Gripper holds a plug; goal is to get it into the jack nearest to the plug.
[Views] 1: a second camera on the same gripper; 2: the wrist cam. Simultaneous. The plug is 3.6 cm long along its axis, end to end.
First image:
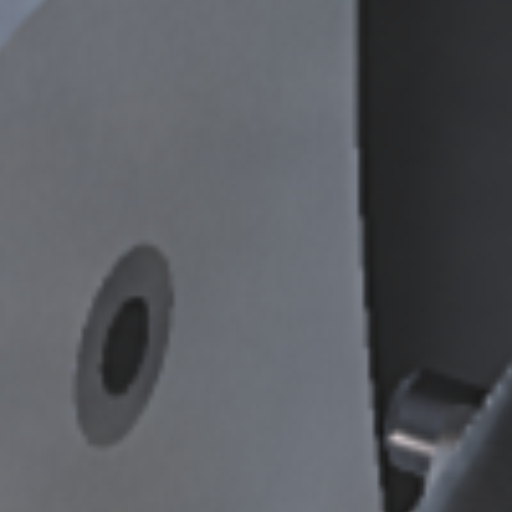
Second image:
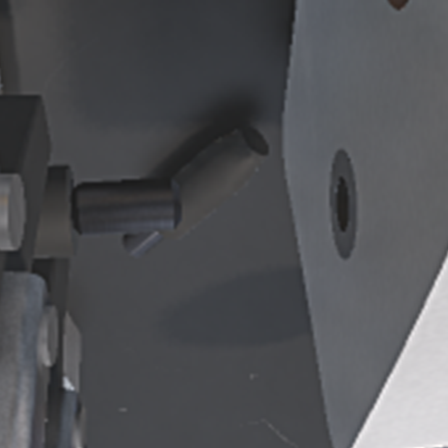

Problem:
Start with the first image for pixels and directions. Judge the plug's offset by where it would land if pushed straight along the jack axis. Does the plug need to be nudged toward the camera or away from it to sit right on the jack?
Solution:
Toward it

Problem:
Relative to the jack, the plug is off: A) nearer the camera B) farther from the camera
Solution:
B

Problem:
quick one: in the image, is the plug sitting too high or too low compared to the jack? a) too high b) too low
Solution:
a

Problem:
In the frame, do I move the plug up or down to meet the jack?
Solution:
down

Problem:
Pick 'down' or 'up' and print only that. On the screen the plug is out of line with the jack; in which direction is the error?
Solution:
up
